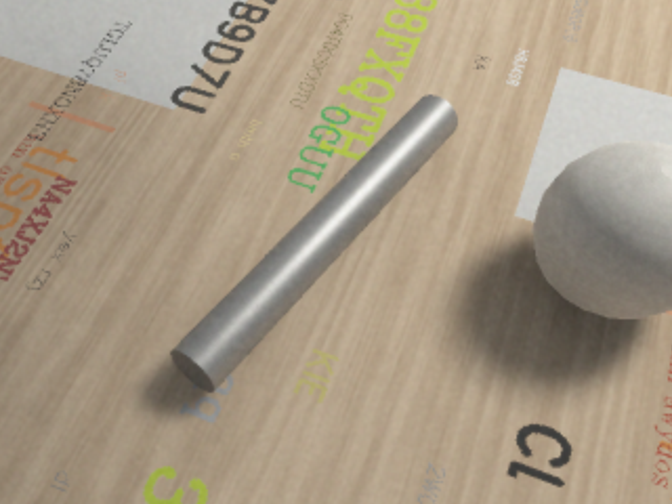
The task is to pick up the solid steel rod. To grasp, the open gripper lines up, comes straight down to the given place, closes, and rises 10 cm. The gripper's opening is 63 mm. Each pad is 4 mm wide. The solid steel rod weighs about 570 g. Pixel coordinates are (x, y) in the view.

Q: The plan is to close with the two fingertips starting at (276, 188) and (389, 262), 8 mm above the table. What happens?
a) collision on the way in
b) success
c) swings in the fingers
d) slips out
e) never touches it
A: b
